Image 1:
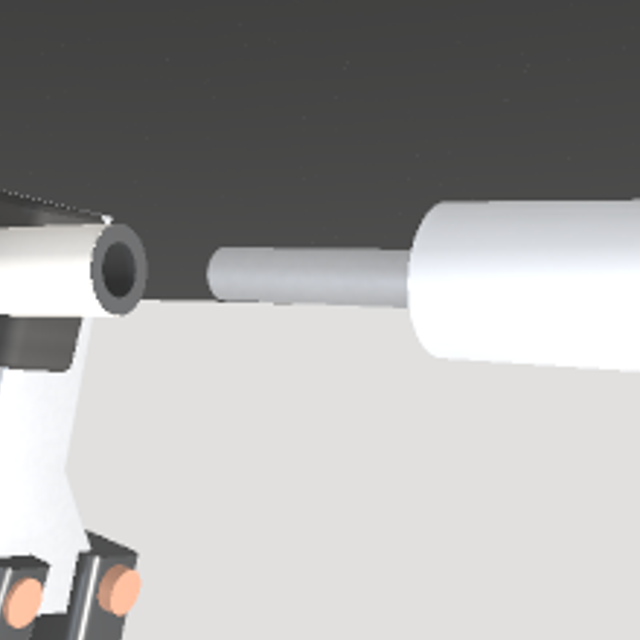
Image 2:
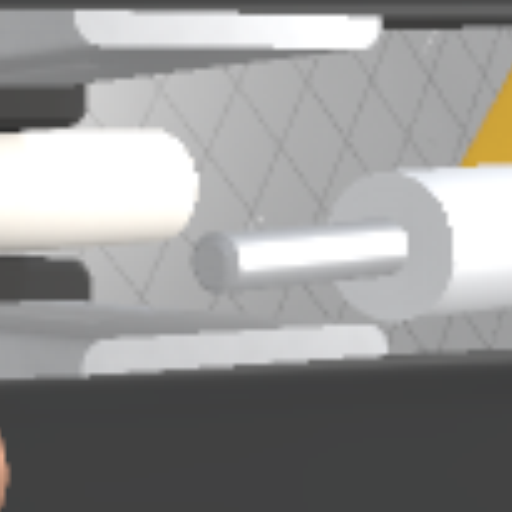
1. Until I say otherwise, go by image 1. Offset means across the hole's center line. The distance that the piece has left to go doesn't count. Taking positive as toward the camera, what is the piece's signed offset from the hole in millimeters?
-5.1 mm
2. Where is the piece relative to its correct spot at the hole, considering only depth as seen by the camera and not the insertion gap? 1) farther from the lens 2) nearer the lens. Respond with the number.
1
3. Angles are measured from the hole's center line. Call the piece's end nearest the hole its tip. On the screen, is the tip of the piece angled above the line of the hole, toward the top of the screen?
Yes
